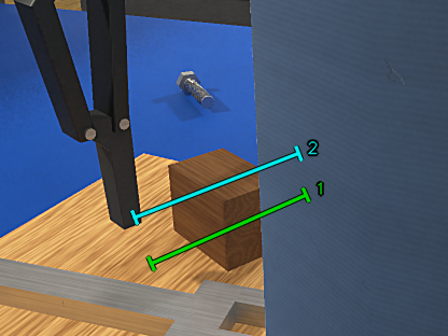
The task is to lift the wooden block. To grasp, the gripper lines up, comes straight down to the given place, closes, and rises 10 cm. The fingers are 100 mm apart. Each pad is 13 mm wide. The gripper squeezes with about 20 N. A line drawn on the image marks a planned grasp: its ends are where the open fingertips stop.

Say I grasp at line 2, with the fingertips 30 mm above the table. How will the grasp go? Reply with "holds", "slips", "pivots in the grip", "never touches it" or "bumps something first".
holds
